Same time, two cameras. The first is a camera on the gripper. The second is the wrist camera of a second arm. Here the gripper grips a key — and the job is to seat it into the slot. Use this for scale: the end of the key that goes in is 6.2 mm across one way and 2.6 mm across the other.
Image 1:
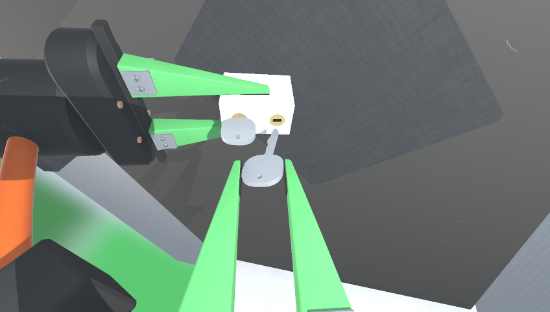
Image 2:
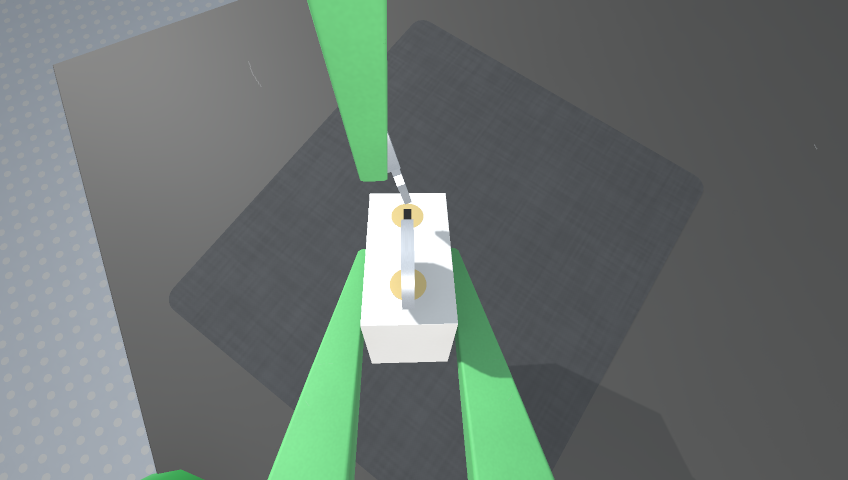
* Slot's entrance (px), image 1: [277, 120]
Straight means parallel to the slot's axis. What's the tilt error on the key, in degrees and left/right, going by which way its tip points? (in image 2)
10° right
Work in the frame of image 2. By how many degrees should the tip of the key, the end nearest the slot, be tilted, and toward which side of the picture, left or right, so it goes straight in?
10° to the left
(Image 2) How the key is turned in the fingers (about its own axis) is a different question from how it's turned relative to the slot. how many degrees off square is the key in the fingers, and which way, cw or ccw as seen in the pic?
11° ccw
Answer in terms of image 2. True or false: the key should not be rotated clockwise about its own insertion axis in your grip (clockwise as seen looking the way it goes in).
False
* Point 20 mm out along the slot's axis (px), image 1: [278, 139]
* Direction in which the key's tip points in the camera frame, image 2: [0.14, 0.36, 0.92]
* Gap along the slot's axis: 10.6 mm
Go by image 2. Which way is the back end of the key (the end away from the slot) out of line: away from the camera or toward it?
Toward it
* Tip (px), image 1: [275, 130]
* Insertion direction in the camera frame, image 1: [-0.05, -0.78, 0.63]
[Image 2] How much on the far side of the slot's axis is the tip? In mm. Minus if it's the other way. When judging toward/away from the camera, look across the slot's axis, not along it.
-2.0
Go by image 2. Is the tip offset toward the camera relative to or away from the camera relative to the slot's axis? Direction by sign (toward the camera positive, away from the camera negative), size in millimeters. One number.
2.0
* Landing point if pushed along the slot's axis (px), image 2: [407, 220]
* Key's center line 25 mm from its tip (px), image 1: [268, 150]
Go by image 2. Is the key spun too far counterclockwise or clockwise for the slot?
Counterclockwise
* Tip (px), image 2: [407, 201]
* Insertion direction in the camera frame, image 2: [-0.03, 0.58, 0.82]
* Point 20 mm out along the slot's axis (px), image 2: [406, 177]
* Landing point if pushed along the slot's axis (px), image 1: [274, 120]
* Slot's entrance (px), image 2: [407, 215]
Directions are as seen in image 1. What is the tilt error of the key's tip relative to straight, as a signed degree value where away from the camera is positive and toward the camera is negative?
+12°
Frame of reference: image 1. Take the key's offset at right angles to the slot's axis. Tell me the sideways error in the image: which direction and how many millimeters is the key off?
Left, 2.0 mm
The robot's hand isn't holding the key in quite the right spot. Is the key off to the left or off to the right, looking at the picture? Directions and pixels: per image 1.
It's off to the left.
